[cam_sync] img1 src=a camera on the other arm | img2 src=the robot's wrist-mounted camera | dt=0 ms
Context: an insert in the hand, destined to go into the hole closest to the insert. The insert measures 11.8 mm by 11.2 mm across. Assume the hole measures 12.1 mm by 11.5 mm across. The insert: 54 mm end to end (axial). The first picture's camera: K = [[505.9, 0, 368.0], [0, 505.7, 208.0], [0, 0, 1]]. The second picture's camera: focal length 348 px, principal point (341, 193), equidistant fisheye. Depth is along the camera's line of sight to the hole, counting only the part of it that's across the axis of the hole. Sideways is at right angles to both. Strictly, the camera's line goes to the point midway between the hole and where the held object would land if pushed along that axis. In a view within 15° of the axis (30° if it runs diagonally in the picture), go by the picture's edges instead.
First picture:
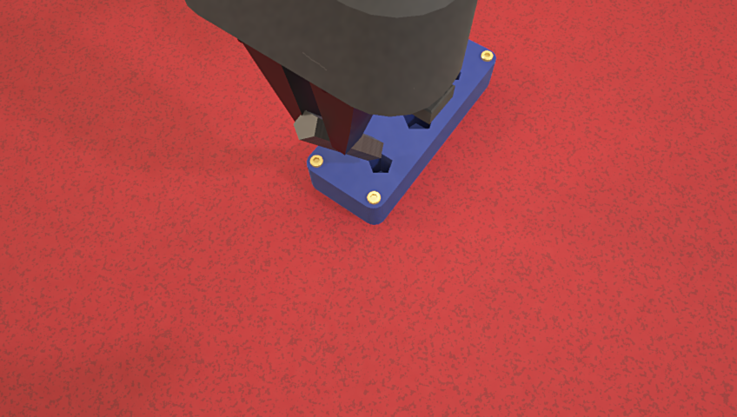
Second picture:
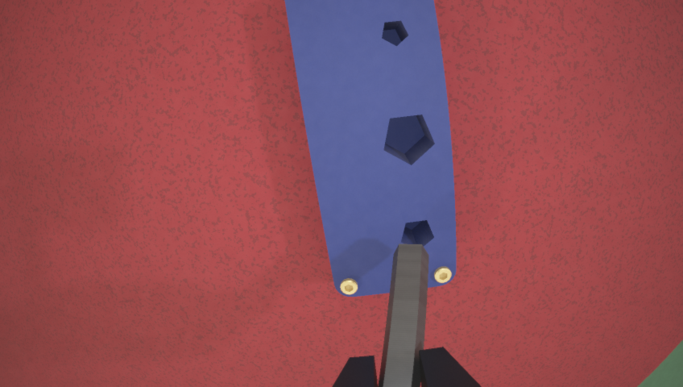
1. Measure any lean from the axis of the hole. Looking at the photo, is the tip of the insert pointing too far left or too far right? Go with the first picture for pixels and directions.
It's pointing too far right.
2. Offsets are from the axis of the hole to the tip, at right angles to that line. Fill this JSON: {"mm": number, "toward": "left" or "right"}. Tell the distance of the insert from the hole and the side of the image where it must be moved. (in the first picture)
{"mm": 3.3, "toward": "right"}
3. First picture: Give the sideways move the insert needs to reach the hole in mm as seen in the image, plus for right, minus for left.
+3.3 mm
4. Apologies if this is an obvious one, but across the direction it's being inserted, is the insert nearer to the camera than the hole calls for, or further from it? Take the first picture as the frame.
further
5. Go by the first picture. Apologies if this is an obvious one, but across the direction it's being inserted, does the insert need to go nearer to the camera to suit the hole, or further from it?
nearer
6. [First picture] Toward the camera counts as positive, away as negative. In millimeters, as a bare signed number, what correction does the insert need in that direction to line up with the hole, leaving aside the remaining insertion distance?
1.9
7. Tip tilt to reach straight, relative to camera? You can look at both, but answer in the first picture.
19.7° toward the camera.
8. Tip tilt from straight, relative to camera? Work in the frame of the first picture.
19.7° away from the camera.
